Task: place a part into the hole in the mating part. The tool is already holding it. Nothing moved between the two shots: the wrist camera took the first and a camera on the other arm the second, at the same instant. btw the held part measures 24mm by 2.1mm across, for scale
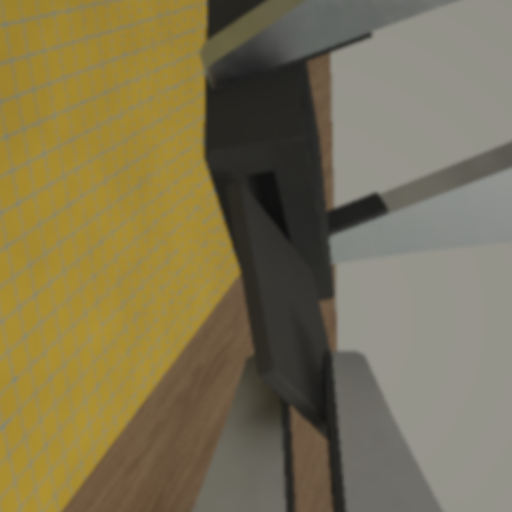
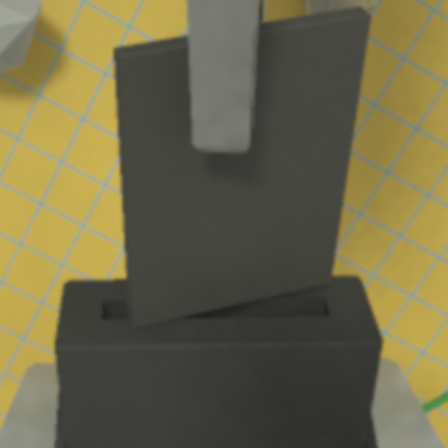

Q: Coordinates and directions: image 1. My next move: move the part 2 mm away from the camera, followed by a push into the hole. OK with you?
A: No. Tilt the part's rear end 6.7 degrees left, pivoting on its leading end. Turn it 17.4 degrees clockwise, as seen from its rear end. Then make that move, and slide it straight in.
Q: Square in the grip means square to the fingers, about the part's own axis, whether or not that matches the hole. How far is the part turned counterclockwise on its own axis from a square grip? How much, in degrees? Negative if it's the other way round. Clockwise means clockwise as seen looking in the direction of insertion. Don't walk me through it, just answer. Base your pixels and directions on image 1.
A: 26.9
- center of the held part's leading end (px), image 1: (271, 230)
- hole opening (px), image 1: (275, 234)
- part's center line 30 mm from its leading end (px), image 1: (306, 401)
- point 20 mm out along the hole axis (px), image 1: (280, 343)
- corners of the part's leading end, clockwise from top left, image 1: (225, 184), (239, 177), (312, 270), (300, 276)
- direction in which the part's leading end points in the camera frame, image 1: [-0.15, -0.78, 0.60]
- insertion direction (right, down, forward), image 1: [-0.04, -0.80, 0.59]
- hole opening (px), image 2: (214, 308)
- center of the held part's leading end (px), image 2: (231, 300)
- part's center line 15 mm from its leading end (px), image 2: (236, 189)
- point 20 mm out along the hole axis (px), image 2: (218, 145)
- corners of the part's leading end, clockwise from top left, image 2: (128, 317), (323, 273), (331, 283), (133, 329)
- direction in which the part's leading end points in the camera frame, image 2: [0.04, 0.73, 0.68]
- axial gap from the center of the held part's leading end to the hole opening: 1 mm
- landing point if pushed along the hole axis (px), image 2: (231, 306)
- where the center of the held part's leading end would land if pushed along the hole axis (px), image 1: (271, 226)
